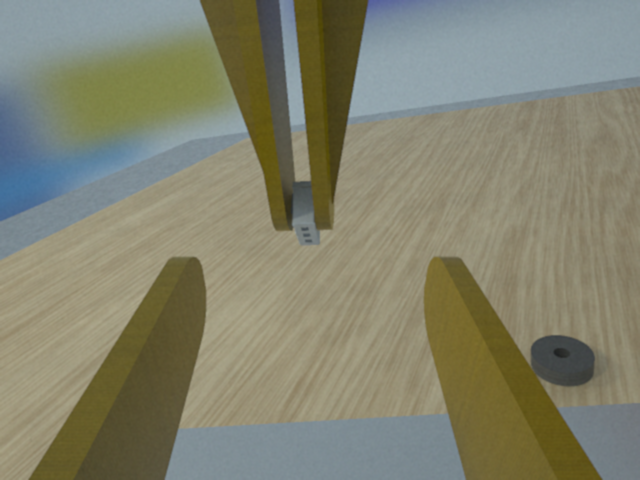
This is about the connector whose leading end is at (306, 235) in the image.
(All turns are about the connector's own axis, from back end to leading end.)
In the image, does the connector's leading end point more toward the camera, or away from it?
toward
